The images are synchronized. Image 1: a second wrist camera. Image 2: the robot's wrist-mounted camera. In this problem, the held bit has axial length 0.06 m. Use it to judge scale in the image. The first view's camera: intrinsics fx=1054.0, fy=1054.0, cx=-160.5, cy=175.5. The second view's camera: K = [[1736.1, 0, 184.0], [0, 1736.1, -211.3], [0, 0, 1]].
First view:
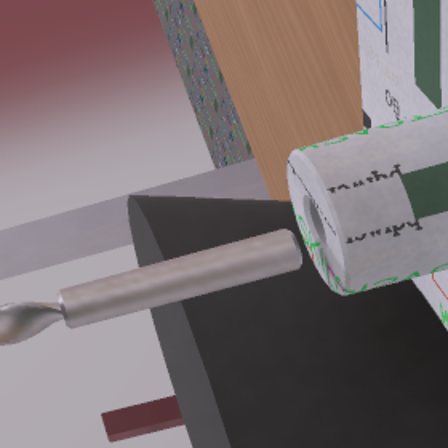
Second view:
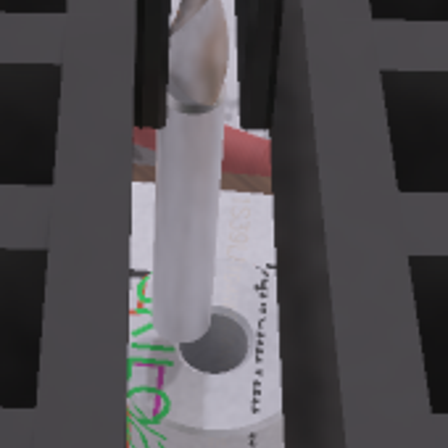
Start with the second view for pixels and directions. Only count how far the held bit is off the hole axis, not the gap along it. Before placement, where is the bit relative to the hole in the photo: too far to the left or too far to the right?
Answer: It's too far to the left.
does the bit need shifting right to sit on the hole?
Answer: yes
